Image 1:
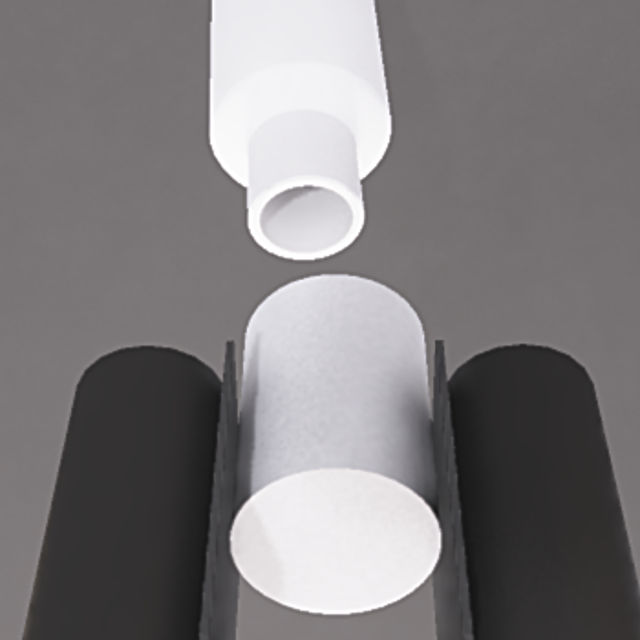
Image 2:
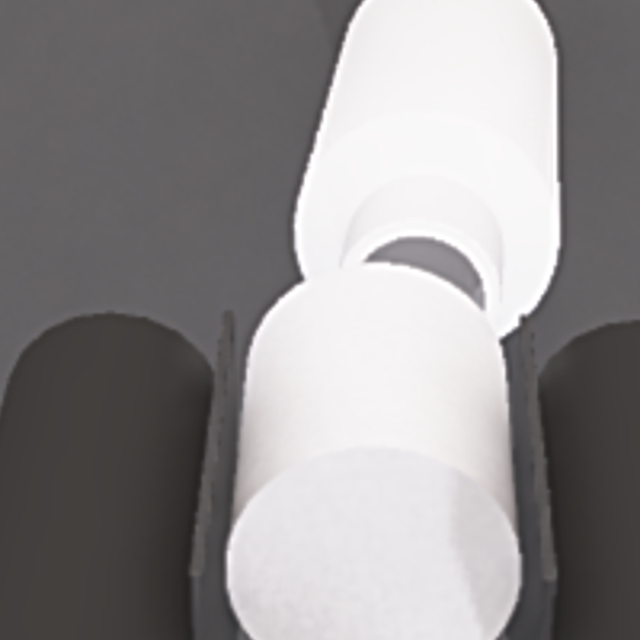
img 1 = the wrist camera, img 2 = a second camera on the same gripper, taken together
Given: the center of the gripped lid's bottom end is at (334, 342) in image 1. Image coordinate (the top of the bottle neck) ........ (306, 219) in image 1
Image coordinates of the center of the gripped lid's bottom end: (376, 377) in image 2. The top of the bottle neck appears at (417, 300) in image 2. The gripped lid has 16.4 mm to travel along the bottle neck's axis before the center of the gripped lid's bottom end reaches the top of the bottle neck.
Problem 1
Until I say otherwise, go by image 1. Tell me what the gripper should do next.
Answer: Tilt the gripped lid's back end 3 deg right and 7 deg farther from the camera, pivoting on its leading end. Shift the gripped lid 2.0 mm left and 0.6 mm closer to the camera. Then slide it straight on.
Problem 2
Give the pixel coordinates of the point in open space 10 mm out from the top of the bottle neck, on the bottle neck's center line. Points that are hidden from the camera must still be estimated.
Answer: (310, 289)
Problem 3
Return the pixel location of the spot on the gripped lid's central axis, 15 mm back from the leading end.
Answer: (335, 461)
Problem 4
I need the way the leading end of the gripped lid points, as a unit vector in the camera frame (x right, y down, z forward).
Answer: [0.00, -0.48, 0.88]
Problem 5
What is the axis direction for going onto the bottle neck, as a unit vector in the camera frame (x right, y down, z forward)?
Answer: [-0.06, -0.57, 0.82]
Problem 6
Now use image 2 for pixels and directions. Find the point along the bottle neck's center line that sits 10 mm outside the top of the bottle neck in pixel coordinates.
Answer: (410, 350)
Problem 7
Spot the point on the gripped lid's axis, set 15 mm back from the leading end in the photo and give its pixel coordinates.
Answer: (374, 494)
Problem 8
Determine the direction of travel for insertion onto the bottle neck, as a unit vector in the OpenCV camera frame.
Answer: [0.05, -0.40, 0.92]
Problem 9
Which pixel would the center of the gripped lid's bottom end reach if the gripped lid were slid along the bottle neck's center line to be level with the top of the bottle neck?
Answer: (390, 292)
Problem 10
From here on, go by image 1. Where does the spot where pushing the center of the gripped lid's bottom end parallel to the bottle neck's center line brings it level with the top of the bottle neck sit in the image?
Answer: (325, 222)
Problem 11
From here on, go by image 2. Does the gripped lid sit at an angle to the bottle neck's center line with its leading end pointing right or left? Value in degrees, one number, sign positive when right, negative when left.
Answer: -4
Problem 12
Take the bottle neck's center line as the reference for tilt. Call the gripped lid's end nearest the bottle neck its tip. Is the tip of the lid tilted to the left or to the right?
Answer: The tip is tilted to the left.
